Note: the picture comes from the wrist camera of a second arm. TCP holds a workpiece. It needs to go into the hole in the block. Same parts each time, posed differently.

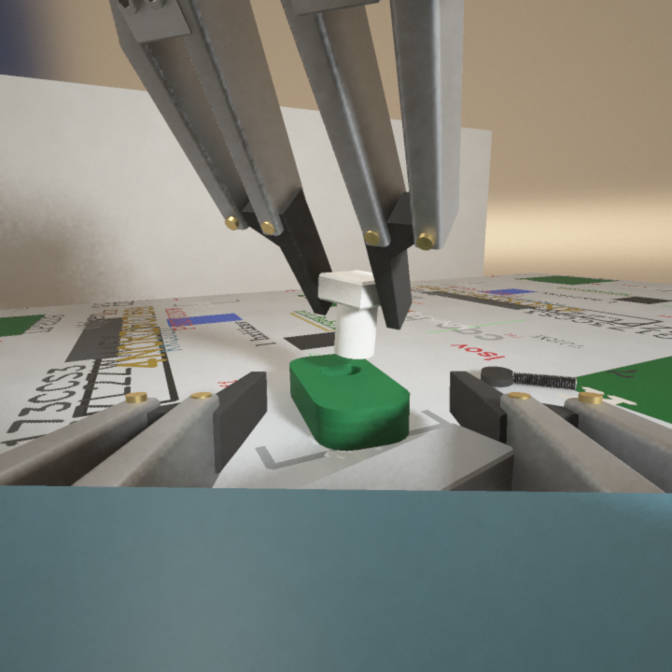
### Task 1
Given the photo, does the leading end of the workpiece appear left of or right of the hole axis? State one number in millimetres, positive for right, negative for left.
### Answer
5.6
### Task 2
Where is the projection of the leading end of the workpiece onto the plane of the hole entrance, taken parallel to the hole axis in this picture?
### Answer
(353, 372)
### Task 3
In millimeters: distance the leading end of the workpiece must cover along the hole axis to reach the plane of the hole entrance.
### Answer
8.5 mm

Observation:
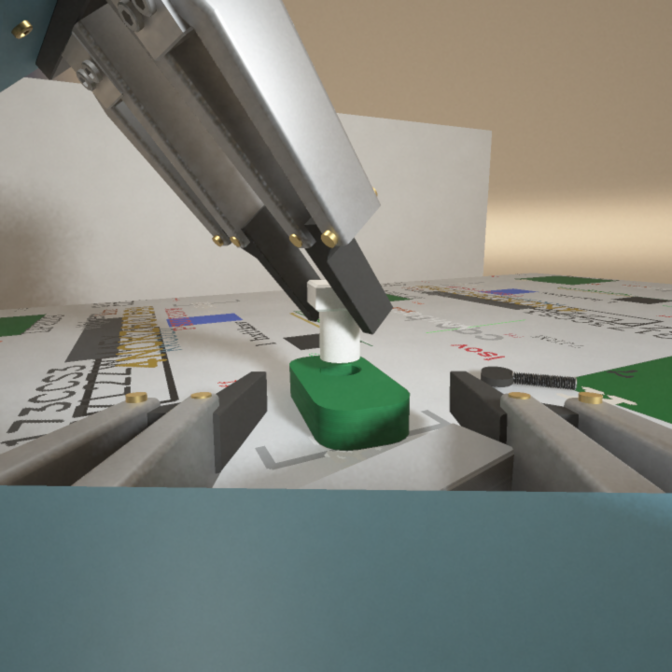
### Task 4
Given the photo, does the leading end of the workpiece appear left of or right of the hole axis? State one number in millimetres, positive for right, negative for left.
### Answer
0.1
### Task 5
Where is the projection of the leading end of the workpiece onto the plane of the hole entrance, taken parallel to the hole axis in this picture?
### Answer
(340, 371)
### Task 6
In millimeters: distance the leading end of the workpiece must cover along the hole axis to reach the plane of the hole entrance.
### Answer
5.8 mm

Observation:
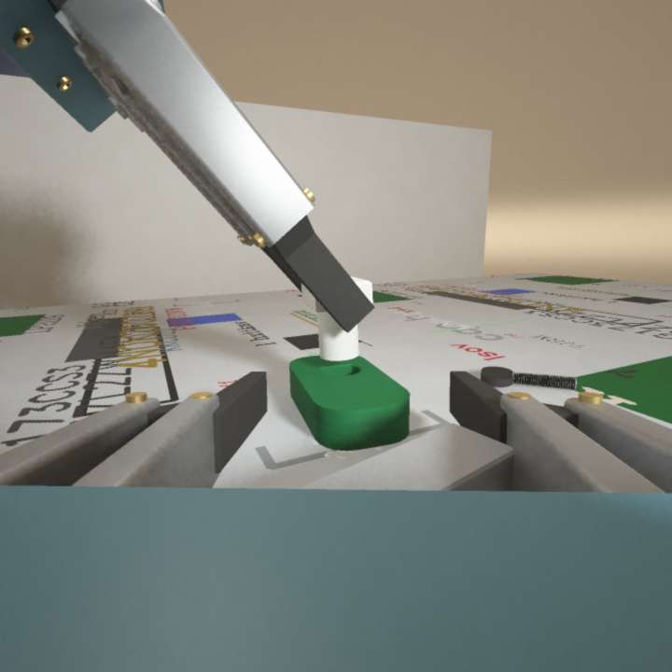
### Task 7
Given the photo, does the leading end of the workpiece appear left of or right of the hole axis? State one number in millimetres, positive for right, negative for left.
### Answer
-0.1
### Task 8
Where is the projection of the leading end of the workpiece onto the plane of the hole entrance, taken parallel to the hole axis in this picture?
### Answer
(339, 368)
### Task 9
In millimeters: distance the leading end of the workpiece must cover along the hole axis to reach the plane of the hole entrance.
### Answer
5.9 mm

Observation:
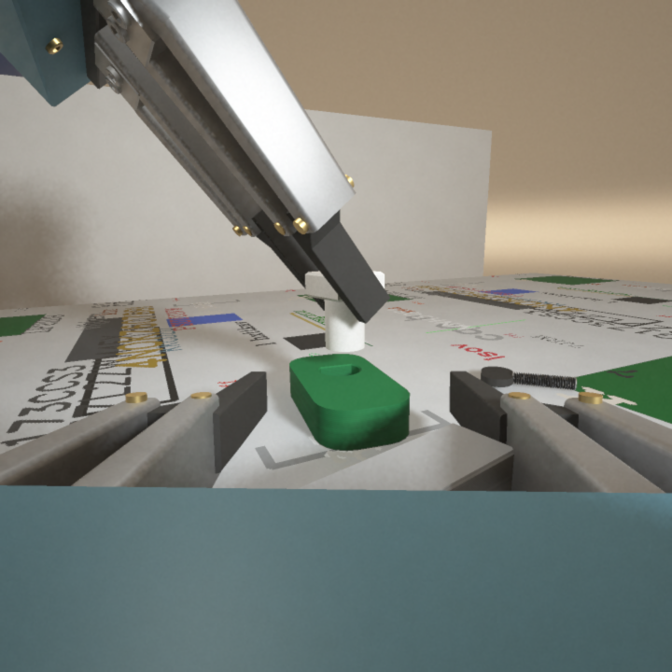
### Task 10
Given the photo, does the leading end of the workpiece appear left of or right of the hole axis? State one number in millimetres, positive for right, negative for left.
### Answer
2.2
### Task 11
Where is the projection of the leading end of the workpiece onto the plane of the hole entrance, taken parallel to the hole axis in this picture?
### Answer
(345, 368)
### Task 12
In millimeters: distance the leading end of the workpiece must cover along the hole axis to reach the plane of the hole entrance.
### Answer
9.2 mm

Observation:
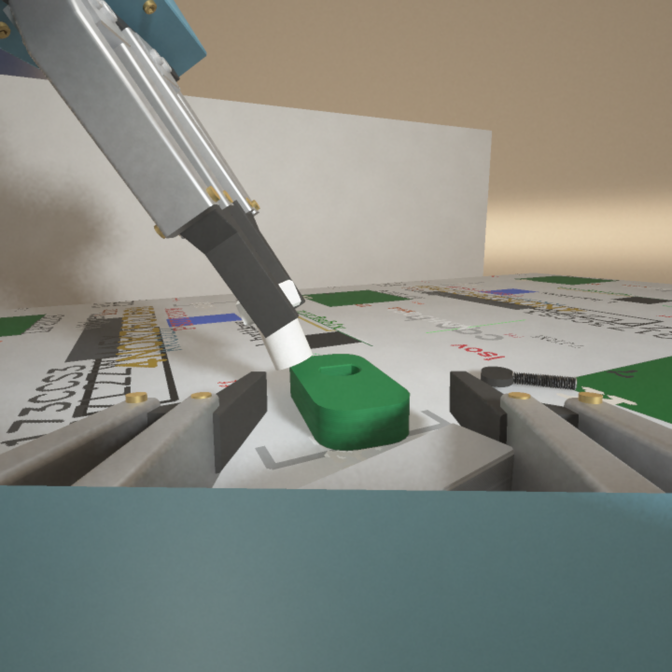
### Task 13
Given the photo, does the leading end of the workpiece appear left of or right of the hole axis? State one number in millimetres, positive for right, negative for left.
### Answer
-18.2
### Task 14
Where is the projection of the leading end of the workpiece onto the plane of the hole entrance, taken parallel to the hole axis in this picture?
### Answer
(294, 373)
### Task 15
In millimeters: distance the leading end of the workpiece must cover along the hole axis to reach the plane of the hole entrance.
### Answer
4.8 mm

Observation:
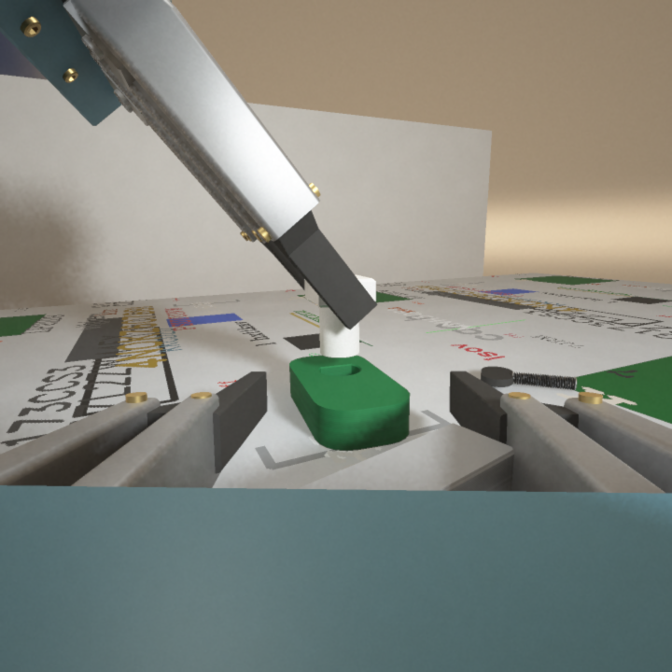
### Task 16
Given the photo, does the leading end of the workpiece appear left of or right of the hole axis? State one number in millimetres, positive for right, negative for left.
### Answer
0.0
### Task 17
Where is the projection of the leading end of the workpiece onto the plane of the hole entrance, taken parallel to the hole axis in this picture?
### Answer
(339, 369)
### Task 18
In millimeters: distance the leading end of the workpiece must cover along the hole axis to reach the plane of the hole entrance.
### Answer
7.1 mm

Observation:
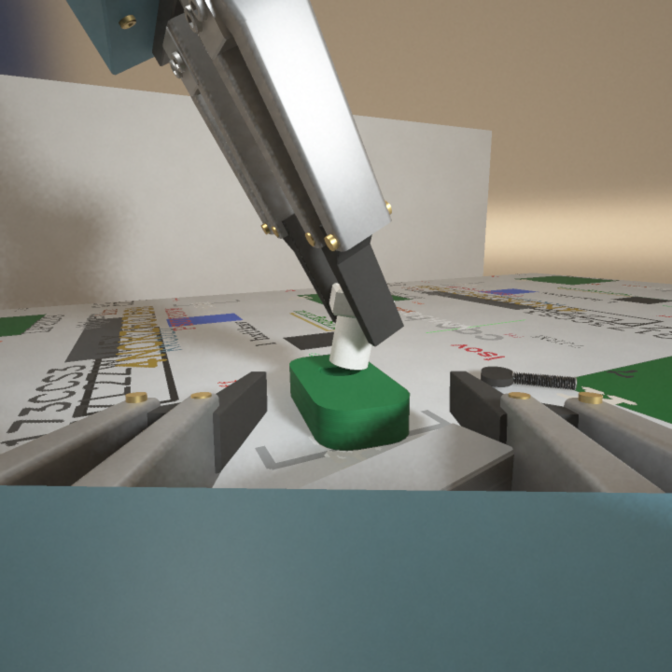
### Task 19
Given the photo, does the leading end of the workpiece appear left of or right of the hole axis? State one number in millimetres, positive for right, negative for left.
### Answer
3.5
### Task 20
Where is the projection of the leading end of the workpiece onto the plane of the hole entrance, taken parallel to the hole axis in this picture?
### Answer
(348, 368)
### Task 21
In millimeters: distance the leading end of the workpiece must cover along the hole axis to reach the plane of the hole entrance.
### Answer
2.5 mm

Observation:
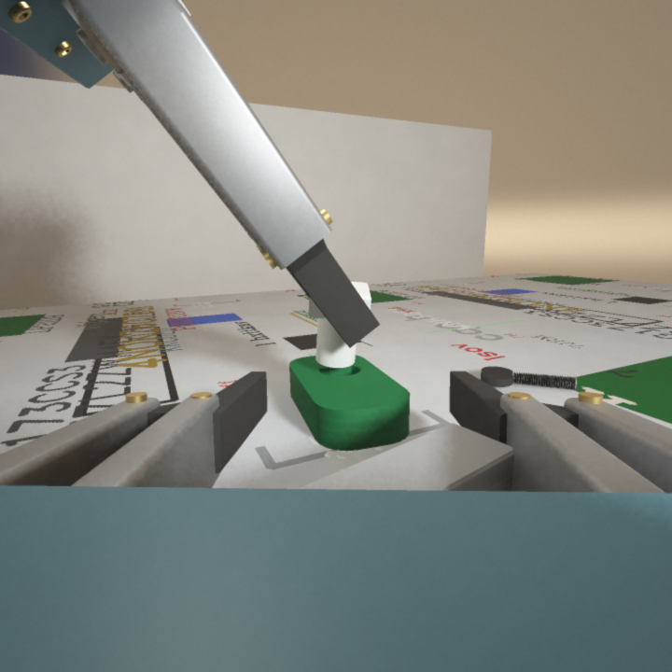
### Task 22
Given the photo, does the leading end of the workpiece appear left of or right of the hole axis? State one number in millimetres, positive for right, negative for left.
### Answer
-1.8
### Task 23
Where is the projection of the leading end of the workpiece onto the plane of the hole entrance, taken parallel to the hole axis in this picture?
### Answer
(335, 369)
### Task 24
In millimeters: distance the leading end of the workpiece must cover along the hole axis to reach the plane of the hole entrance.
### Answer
4.3 mm
